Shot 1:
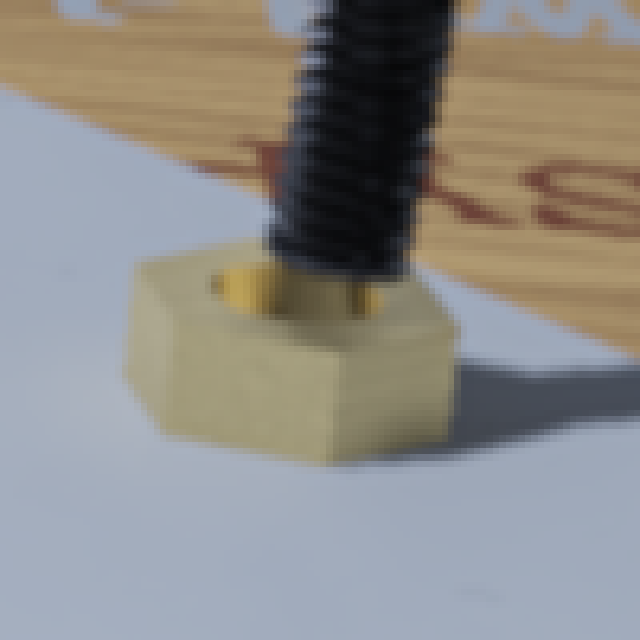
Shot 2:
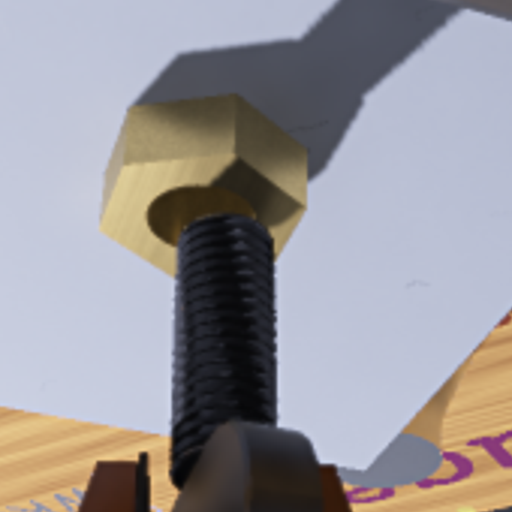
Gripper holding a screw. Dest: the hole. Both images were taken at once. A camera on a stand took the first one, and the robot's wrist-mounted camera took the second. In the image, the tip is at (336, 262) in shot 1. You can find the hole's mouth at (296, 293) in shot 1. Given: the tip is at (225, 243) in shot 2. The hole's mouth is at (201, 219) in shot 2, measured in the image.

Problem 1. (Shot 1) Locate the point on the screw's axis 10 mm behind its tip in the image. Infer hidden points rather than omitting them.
(372, 70)

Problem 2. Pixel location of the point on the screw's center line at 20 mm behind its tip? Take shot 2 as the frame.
(224, 453)

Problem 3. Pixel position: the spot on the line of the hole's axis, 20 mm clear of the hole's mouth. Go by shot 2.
(187, 437)

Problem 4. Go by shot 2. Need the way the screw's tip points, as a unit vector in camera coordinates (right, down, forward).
[-0.02, -0.79, 0.62]

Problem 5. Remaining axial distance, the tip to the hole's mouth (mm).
2.2 mm

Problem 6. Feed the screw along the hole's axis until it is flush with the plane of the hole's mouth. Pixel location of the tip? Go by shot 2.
(226, 221)

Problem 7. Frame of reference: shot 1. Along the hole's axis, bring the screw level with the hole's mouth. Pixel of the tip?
(331, 303)

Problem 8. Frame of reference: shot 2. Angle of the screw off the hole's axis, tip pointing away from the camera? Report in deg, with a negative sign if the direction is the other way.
5.2

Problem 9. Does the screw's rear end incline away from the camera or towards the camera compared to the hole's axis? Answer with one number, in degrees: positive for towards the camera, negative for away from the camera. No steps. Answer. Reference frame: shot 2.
5.2

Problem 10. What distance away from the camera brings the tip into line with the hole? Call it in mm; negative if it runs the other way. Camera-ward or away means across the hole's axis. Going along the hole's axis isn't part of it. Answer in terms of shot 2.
0.0

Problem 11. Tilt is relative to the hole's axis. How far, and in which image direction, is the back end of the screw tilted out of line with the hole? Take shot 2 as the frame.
1.7° to the right

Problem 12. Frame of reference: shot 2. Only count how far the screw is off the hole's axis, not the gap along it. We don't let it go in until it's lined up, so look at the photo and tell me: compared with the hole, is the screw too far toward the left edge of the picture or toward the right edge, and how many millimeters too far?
Toward the right edge, 2.1 mm

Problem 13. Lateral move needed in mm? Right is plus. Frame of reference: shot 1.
-1.8 mm

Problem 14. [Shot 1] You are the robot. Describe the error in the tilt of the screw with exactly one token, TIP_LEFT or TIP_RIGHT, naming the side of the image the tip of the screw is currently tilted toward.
TIP_LEFT

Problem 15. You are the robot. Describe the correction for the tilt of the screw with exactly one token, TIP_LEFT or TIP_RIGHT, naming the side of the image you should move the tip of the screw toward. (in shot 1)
TIP_RIGHT
